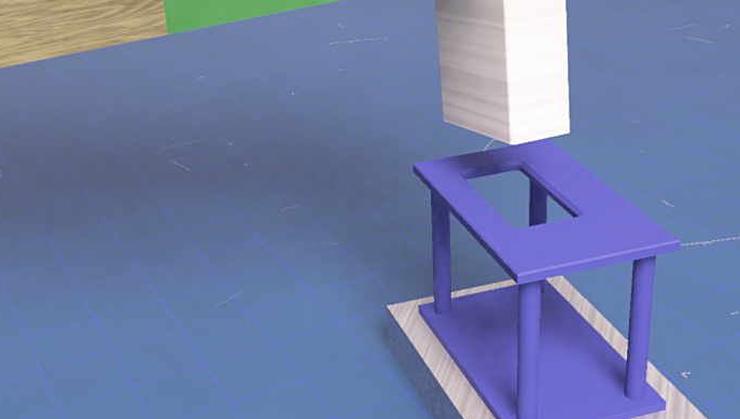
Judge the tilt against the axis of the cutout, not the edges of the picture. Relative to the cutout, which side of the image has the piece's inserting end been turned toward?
Right
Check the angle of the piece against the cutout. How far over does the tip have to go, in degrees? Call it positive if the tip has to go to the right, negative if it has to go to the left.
-3°
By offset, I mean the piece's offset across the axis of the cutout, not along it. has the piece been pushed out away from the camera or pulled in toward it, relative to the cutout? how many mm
pushed out away from the camera, 2.9 mm
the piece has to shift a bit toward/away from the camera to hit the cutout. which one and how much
toward, 2.9 mm
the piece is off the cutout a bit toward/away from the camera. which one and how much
away, 2.9 mm
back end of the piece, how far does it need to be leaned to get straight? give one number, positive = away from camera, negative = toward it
-8°
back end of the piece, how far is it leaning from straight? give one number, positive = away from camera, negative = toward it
+8°
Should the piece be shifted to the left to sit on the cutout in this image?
No
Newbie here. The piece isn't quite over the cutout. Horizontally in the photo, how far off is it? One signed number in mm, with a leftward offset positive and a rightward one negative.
+3.7 mm
